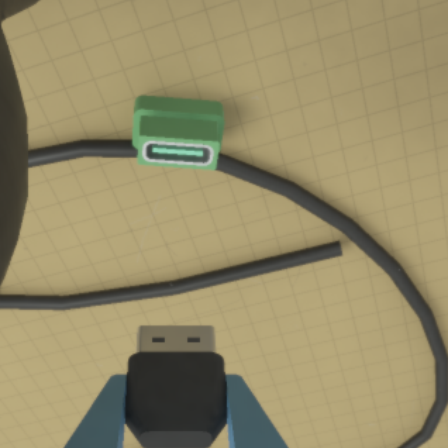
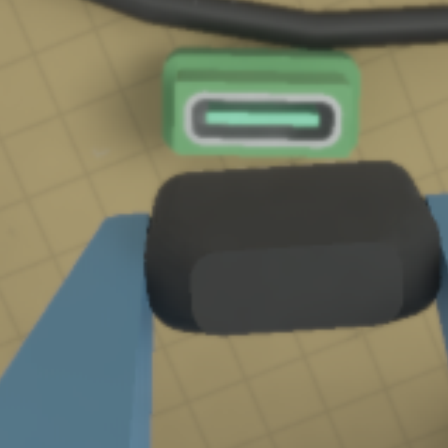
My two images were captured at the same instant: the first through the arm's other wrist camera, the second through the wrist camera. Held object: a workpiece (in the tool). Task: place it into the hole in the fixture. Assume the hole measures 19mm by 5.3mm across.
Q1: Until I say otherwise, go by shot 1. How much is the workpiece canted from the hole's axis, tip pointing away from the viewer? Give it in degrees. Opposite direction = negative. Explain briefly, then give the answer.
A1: If it were straight, the workpiece would be seen about 45° from end-on
It's seen about 45° from end-on
Its back end leans 45 - 45 = 0°
So: 0

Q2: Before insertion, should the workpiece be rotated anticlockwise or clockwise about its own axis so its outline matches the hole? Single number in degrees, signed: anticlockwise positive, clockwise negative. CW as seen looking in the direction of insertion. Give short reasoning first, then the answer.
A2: Across its tip, its midline runs from (137, 331) to (214, 331)
Matched to the hole, that would run from (137, 328) to (214, 333)
So it's rolled about 5° anticlockwise
So: -5

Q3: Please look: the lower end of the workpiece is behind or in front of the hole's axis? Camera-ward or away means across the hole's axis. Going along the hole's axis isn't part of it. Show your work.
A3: Tip at (176, 331), hole at (177, 153)
Gap along the axis ≈ 68.8 mm
Pushed straight in, it lands at (176, 169)
Its miss has a component of 16.2 px away from the viewer
Scale that way ≈ 2.9 px/mm
Offset = 16.2 / 2.9 = 5.6 mm
So: behind
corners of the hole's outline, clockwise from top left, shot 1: (146, 143), (211, 147), (209, 163), (145, 158)
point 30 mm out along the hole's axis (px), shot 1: (178, 214)
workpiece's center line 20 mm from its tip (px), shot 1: (176, 395)
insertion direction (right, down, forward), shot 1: [0.00, -0.70, 0.72]
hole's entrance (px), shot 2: (263, 119)
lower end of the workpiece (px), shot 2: (281, 190)
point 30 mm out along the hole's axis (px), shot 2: (268, 165)
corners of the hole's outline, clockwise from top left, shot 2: (191, 98), (335, 101), (334, 141), (190, 138)
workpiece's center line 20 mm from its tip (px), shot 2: (290, 245)
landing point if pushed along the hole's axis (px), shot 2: (264, 77)

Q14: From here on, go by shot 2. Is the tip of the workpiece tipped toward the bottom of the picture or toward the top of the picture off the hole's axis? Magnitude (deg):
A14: 0°
